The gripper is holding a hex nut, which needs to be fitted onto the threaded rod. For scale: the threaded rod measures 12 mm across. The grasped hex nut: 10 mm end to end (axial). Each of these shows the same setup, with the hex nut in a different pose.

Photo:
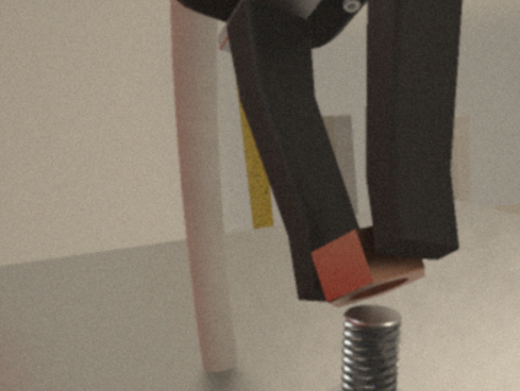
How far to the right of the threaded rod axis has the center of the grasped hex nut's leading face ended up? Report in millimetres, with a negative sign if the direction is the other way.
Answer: 0.8

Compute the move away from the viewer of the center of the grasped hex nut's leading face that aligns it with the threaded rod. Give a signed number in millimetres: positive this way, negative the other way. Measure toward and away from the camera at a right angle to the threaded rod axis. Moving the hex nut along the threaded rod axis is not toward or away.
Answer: 2.4

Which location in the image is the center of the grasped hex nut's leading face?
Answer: (378, 289)

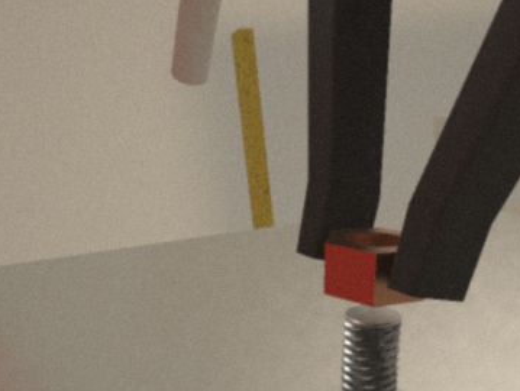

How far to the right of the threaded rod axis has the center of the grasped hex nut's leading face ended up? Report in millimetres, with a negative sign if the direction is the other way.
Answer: 0.0

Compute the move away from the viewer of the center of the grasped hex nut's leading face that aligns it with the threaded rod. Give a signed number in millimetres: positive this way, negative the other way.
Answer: 0.0

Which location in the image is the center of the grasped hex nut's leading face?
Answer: (374, 289)

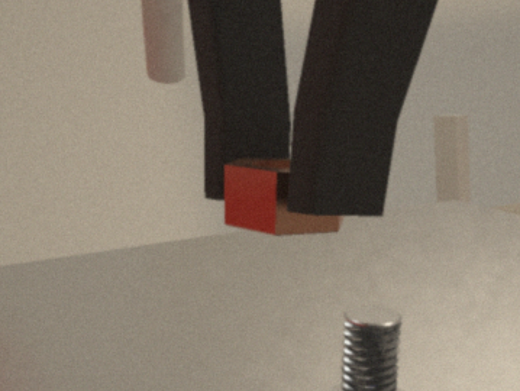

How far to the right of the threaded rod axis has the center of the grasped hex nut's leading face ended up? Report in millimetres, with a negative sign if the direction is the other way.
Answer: -16.8

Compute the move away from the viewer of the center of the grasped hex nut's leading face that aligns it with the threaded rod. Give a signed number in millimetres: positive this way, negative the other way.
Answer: 8.9

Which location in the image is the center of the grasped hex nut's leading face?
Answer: (287, 222)

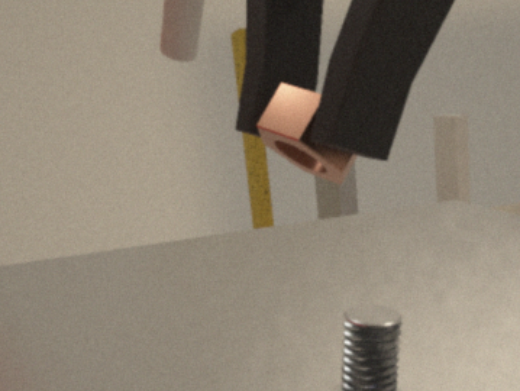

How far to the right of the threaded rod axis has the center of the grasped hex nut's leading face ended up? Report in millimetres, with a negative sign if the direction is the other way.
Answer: -16.0

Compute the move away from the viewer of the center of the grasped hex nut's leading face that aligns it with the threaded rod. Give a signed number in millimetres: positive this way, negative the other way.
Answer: -10.5

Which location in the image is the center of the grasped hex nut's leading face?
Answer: (300, 157)

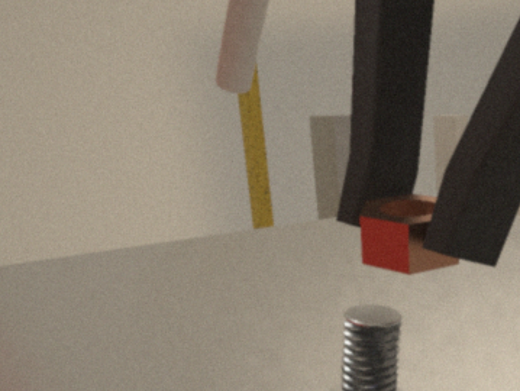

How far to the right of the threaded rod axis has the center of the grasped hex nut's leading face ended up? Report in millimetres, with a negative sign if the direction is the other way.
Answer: 6.9

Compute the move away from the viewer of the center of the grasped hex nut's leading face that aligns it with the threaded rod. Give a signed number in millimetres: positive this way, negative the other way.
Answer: -7.3

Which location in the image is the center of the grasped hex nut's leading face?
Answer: (410, 255)

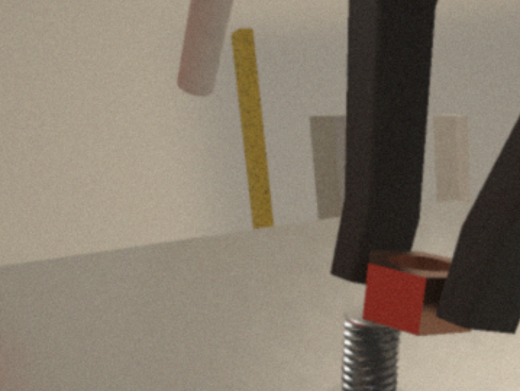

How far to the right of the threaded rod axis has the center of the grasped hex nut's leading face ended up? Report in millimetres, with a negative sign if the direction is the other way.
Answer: 8.0

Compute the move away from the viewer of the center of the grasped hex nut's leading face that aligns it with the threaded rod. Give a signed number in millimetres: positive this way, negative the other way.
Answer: 8.6

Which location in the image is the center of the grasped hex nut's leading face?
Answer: (414, 316)

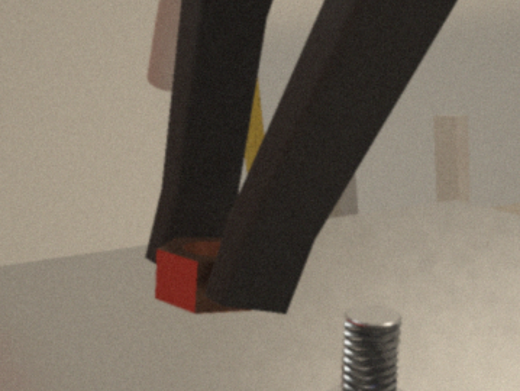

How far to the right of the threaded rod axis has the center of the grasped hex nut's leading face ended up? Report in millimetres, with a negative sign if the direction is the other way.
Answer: -32.4

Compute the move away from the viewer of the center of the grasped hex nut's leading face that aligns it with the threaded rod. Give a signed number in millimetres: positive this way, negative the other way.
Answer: -6.2

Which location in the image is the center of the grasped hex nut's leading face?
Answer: (211, 297)

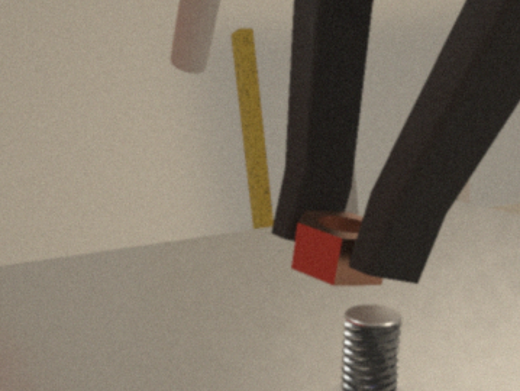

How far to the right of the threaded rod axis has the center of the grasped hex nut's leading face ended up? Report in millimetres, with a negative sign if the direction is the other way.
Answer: -7.7

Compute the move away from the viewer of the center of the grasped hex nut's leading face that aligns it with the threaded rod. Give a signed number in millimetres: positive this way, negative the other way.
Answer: -11.8

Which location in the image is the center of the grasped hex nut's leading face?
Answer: (338, 269)
